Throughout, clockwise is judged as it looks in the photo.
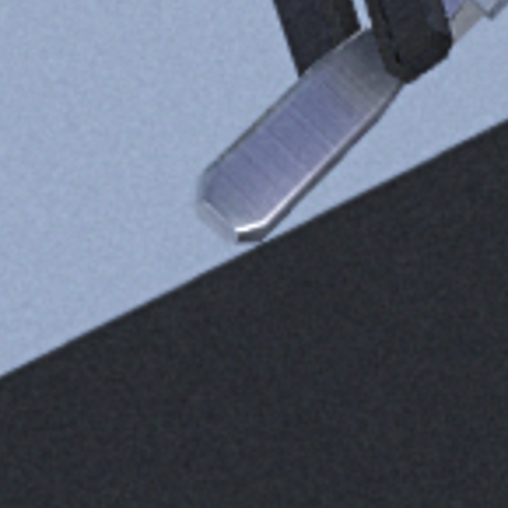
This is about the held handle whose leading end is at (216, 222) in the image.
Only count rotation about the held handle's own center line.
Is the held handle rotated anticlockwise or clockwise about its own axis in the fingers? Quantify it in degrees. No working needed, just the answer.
anticlockwise, 10°
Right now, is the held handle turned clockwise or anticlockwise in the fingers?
anticlockwise
